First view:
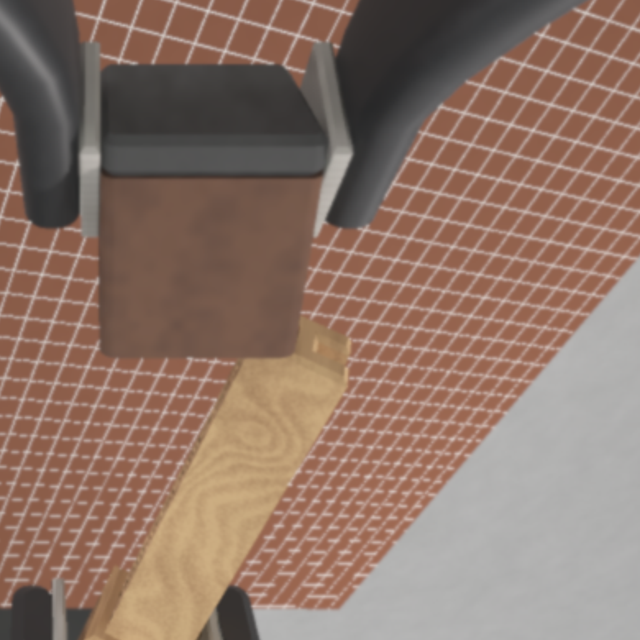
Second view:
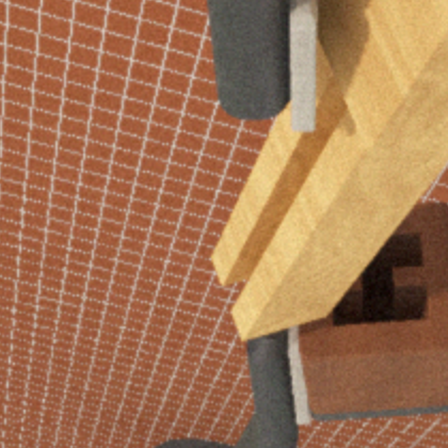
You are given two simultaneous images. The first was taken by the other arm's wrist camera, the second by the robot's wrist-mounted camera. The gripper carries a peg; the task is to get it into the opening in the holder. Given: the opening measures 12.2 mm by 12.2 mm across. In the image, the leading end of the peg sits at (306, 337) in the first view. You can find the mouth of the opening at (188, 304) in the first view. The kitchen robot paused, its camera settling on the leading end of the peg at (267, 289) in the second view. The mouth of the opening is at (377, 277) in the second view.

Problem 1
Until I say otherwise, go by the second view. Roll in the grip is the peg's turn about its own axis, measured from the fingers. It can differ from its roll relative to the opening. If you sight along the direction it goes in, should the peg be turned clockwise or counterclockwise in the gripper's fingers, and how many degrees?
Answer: Clockwise, 22 degrees

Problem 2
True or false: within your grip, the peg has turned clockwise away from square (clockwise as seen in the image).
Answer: False

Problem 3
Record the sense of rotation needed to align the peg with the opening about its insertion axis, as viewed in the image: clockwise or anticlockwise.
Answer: clockwise

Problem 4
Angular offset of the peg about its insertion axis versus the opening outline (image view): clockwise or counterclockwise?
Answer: counterclockwise

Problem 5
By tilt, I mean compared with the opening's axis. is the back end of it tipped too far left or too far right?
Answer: right

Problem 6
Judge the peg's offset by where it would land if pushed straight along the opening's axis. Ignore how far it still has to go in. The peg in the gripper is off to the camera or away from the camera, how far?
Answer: To the camera, 1.4 mm.

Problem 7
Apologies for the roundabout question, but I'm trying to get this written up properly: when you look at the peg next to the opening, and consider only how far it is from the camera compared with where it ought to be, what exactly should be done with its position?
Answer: Move it farther from the camera

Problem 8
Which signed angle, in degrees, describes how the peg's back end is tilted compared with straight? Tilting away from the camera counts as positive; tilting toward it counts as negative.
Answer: -4°

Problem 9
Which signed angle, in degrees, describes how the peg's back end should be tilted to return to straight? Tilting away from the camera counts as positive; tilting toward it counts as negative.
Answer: +4°

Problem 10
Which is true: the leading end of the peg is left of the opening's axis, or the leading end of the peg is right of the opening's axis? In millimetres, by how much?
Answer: Left, 14.0 mm

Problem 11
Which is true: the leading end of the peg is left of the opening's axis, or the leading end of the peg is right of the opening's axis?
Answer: Left
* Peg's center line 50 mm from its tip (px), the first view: (158, 607)
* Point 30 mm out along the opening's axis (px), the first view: (175, 484)
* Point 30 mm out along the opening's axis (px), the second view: (376, 158)
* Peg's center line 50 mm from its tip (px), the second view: (398, 77)
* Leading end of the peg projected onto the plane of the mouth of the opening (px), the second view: (270, 299)
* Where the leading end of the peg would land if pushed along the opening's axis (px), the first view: (310, 314)

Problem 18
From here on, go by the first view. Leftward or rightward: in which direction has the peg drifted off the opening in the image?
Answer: Rightward

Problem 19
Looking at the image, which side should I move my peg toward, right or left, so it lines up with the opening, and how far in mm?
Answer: Left, 14.1 mm

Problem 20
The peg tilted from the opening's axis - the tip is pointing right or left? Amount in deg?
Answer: Right, 17°

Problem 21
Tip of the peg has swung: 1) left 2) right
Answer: 2

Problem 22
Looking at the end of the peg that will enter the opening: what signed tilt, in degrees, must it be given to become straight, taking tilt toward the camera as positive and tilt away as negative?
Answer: 7°

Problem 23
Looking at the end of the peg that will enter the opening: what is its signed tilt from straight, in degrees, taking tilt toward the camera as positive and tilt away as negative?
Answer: -7°
